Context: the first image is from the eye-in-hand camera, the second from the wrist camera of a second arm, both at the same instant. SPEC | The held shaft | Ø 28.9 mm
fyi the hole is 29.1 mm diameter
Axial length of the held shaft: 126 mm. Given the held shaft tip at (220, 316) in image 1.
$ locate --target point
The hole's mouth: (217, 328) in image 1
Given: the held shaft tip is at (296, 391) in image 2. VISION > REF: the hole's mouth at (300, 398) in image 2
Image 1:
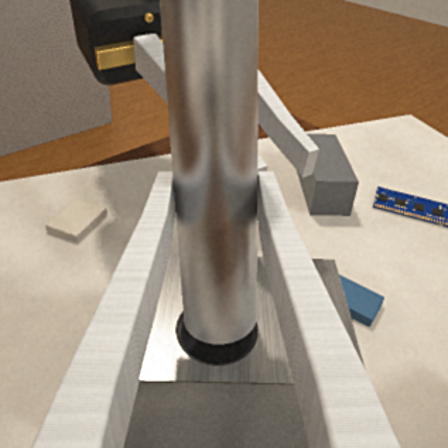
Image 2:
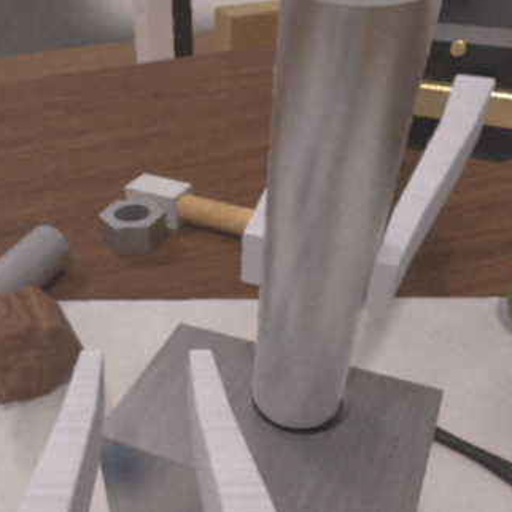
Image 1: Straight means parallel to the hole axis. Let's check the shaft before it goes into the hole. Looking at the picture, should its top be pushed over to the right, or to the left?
Right
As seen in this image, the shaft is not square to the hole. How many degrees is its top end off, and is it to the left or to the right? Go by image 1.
4 degrees, to the left
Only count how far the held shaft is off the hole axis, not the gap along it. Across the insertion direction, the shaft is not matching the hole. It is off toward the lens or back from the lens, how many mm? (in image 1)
Back from the lens, 2.1 mm.
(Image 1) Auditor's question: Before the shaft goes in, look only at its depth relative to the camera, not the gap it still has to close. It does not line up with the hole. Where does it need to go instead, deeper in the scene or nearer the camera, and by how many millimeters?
Nearer the camera, 2.1 mm
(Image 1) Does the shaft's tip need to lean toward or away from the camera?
It needs to lean away from the camera.
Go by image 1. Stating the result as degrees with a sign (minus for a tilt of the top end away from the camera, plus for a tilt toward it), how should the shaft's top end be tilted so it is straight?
+9°
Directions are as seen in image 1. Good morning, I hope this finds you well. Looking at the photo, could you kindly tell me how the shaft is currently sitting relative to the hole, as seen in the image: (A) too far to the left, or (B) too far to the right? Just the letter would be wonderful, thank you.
B
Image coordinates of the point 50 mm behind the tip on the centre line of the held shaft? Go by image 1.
(216, 206)
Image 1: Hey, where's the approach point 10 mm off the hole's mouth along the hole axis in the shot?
(218, 311)
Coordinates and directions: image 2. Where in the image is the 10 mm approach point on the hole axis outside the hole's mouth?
(302, 376)
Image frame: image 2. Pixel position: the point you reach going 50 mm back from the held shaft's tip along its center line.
(313, 282)
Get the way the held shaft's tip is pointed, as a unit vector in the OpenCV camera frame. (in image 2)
[0.06, 0.65, 0.76]
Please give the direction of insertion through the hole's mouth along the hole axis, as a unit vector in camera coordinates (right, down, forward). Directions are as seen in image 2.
[0.05, 0.77, 0.63]
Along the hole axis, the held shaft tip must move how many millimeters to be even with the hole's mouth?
4.7 mm
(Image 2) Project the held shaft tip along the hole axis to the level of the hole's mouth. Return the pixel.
(295, 401)
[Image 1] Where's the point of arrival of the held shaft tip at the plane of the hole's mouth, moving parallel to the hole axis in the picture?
(219, 324)
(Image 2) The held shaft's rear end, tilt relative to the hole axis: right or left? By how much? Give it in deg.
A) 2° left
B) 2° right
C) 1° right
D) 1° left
B
